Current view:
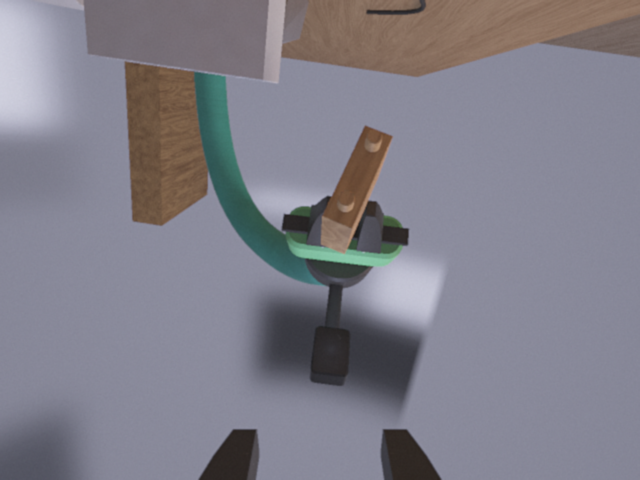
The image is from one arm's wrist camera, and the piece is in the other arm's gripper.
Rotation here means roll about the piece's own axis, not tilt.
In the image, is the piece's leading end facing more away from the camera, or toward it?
Toward

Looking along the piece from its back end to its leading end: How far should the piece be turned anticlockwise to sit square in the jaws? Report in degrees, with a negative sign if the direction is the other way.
-17
